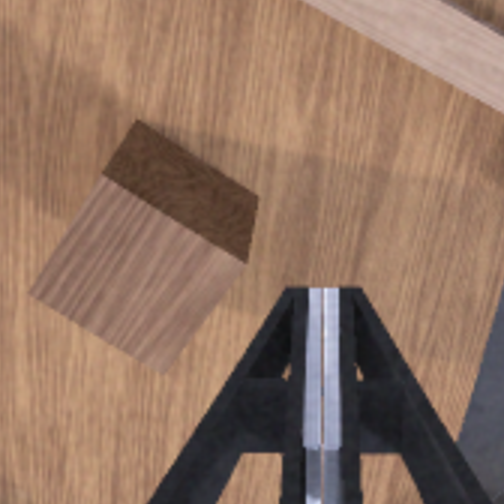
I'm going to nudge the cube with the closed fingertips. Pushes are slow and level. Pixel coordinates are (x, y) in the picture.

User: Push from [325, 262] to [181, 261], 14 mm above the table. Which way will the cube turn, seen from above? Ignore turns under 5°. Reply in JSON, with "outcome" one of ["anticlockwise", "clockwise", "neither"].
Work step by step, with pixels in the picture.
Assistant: In the picture, it goes mostly left.
The center of mass is at [148, 243]. Projected to the push's height, it's at [155, 228].
The push's line passes below the center of mass.
Pushing left, below the center of mass, turns it clockwise.
Answer: {"outcome": "clockwise"}
